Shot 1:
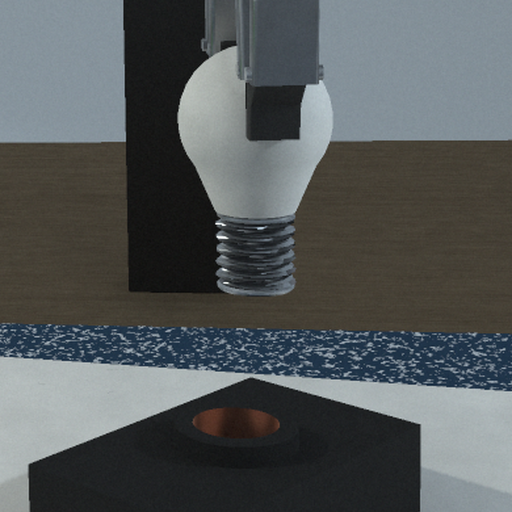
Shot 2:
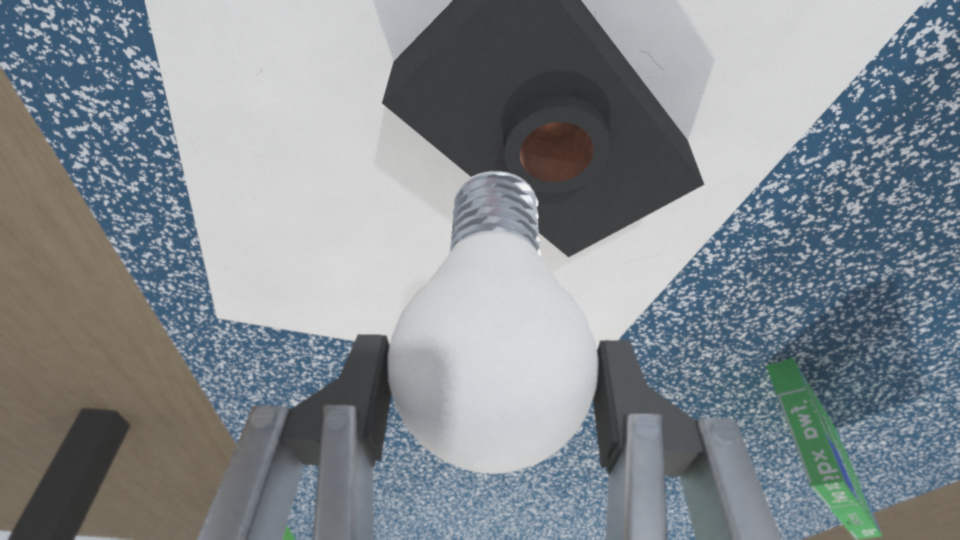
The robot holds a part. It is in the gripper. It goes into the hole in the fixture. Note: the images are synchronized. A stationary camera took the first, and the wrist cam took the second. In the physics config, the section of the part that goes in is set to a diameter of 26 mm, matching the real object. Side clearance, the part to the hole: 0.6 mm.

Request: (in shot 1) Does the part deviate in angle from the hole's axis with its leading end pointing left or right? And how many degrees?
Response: 0 degrees
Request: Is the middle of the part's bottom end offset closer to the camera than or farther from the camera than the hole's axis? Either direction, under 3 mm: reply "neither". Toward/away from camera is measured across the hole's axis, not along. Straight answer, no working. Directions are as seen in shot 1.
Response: farther
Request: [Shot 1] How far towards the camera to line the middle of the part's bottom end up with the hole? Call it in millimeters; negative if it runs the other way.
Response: 24
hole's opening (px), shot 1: (235, 422)
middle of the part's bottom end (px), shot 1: (255, 287)
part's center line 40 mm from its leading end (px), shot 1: (254, 167)
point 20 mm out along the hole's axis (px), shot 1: (235, 361)
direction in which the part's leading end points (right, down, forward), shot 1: [0.04, 0.99, 0.13]
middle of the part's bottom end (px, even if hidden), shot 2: (495, 201)
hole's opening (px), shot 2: (556, 153)
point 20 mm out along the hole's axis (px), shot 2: (560, 189)
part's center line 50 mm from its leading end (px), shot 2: (492, 340)
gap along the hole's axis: 38 mm
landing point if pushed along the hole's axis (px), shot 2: (497, 129)
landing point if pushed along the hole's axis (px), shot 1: (256, 397)
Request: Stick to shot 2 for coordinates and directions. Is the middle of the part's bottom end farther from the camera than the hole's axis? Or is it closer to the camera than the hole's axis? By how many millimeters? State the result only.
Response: closer, 12 mm
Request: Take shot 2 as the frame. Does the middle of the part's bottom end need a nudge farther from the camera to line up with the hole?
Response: yes
